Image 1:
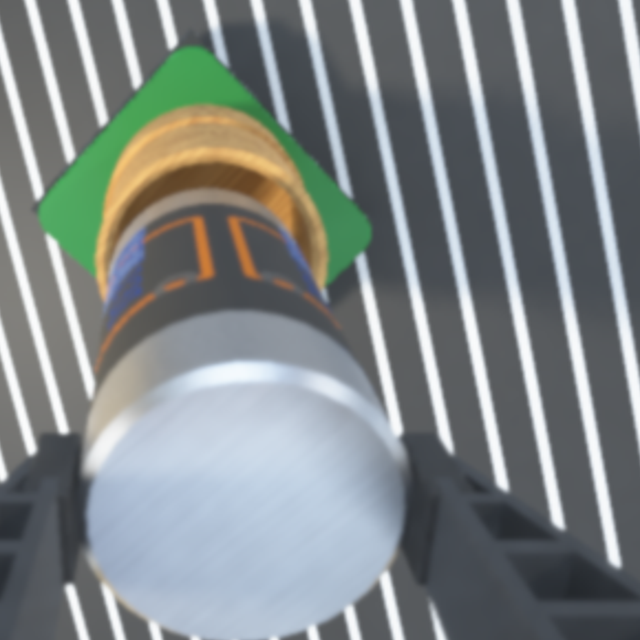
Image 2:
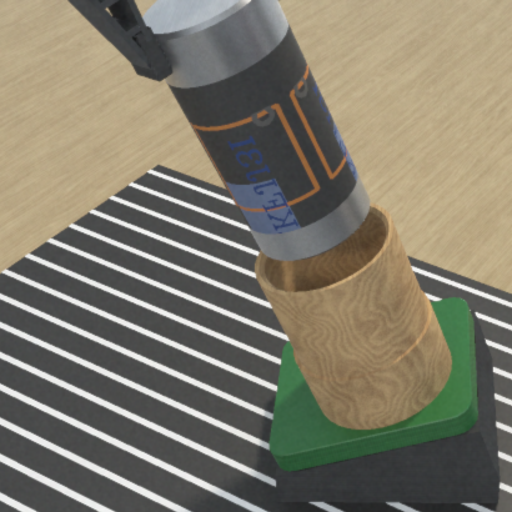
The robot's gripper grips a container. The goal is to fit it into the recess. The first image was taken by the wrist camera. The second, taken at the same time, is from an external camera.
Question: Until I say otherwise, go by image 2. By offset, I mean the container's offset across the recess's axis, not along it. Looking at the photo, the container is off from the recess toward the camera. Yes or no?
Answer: No

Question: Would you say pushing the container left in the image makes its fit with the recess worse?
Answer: No

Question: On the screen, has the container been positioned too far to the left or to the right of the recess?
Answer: It has been positioned too far to the right.

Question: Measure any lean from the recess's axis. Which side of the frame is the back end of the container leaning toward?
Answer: Left
